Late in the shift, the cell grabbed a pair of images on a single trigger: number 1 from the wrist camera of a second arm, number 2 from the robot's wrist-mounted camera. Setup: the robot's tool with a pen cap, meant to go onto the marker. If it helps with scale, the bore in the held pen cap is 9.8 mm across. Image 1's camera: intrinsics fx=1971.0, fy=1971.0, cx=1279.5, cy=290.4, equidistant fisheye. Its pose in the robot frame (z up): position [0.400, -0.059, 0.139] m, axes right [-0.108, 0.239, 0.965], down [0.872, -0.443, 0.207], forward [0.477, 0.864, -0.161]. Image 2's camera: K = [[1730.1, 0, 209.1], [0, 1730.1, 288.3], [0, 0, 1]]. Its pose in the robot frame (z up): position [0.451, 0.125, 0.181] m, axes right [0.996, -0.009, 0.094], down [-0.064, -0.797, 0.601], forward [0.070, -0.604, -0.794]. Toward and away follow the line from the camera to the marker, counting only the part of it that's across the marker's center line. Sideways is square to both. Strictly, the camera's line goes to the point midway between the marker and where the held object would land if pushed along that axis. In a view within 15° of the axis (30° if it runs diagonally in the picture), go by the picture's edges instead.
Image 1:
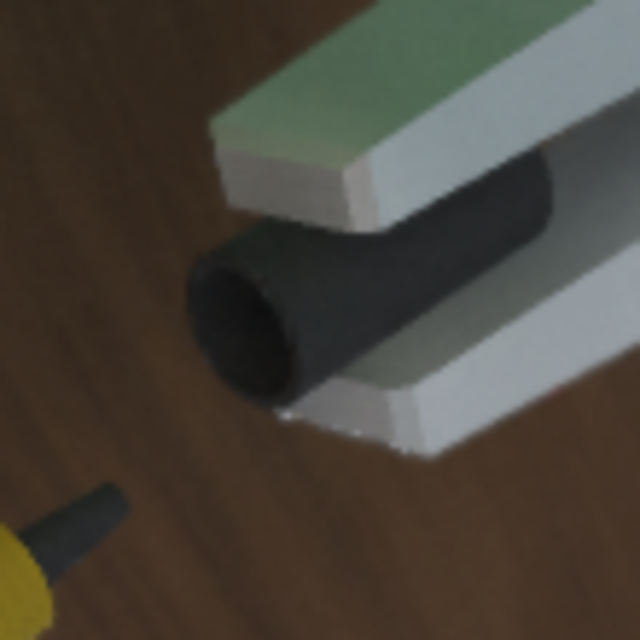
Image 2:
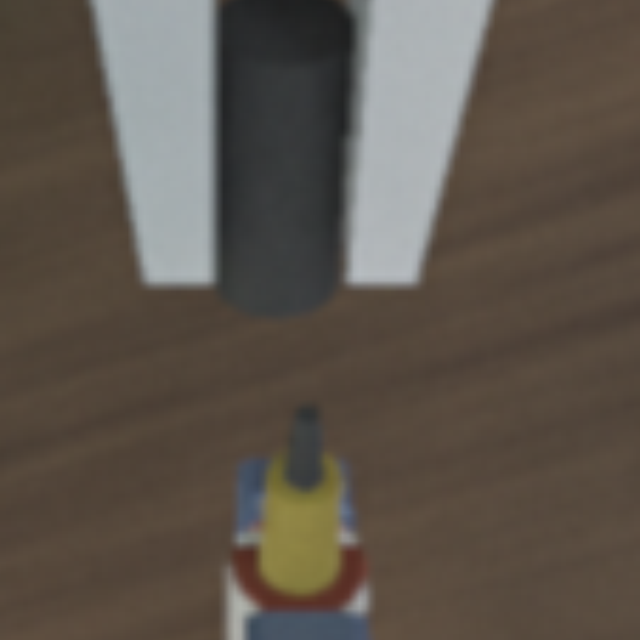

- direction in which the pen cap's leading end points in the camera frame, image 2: [0.00, 0.74, 0.68]
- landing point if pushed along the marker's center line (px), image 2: [271, 393]
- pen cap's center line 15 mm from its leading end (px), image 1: [382, 244]
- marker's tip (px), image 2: [307, 413]
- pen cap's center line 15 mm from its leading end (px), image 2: [279, 150]
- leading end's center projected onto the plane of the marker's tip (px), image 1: [76, 442]
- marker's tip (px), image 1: [117, 499]
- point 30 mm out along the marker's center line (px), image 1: [411, 297]
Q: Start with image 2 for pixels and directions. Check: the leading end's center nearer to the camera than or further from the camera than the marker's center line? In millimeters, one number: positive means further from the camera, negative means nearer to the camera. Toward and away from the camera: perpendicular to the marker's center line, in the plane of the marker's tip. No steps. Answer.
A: 2.6
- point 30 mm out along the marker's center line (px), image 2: [320, 176]
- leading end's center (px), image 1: [241, 333]
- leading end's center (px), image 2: [275, 276]
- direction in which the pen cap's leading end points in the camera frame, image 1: [-0.33, 0.42, -0.84]
